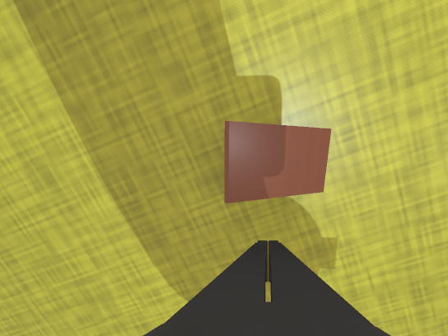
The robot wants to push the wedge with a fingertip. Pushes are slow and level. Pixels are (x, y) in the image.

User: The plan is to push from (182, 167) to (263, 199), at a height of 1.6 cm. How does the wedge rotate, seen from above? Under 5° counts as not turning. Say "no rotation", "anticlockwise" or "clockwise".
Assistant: anticlockwise
